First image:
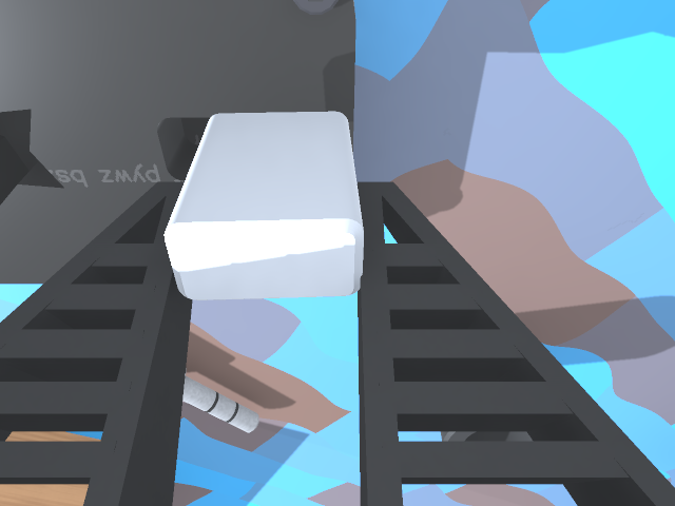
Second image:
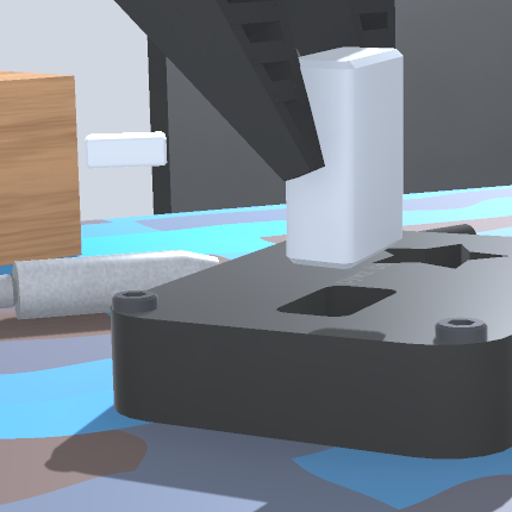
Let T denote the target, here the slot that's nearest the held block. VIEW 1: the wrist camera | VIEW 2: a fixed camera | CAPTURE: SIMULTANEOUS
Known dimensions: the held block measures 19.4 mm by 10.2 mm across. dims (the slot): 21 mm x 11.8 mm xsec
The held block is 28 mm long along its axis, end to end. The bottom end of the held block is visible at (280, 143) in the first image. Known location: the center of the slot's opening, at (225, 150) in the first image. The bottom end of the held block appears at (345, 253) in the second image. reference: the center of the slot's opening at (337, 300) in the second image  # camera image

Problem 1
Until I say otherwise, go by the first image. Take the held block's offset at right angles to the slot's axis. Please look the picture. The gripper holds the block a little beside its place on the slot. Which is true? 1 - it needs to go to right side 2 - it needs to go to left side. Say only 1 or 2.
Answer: 2

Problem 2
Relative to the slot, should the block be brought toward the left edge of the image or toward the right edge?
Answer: It should be brought toward the left edge.

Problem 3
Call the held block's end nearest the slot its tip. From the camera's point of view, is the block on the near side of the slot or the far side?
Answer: The near side.

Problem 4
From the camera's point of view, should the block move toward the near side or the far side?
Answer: Toward the far side.

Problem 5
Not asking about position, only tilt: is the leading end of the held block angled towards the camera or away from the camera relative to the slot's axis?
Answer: Away

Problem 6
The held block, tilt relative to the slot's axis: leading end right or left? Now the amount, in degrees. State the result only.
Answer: 2 degrees left

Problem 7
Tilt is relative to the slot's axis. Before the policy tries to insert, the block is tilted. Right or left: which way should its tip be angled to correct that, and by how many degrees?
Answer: Right, 2 degrees

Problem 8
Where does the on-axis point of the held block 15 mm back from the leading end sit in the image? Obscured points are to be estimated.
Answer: (274, 199)

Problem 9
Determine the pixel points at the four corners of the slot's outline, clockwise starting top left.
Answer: (153, 117), (285, 117), (290, 181), (169, 181)

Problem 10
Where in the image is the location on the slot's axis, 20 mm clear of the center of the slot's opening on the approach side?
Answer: (199, 223)

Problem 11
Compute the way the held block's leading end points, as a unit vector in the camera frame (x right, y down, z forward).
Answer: [-0.04, -0.62, 0.78]

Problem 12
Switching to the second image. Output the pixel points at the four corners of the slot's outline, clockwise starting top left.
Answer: (269, 311), (331, 284), (402, 290), (344, 317)

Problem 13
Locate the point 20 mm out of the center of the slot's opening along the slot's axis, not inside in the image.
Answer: (334, 166)

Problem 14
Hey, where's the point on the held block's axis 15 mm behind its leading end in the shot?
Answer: (345, 146)

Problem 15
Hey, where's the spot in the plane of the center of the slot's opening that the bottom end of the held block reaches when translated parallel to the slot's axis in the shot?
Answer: (347, 318)

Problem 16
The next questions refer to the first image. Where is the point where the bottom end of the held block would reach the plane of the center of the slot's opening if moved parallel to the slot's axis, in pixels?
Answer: (285, 115)
